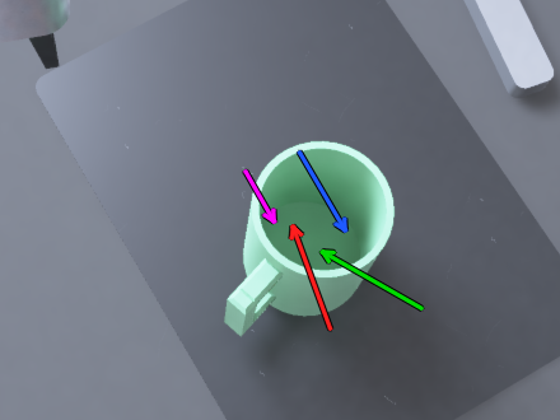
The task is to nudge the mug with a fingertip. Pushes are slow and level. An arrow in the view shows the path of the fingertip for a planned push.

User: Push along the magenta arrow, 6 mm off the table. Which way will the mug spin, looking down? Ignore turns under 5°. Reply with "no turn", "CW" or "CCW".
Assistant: no turn
